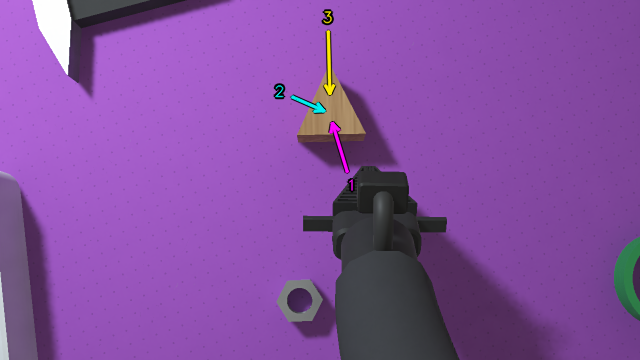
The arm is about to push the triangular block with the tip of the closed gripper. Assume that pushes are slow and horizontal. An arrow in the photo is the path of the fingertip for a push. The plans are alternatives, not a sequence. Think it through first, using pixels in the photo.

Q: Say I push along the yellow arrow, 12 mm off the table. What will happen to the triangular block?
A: Center of mass: [330, 115]
Path: [328, 31] to [329, 93]
The line of the push goes through the center of mass.
That leaves almost no lever to turn it.
Answer: It slides along with almost no turn.

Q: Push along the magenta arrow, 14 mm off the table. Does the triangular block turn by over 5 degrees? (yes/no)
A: Center of mass: [330, 115]
Path: [347, 171] to [332, 123]
The line of the push goes through the center of mass.
That leaves almost no lever to turn it.
Answer: no
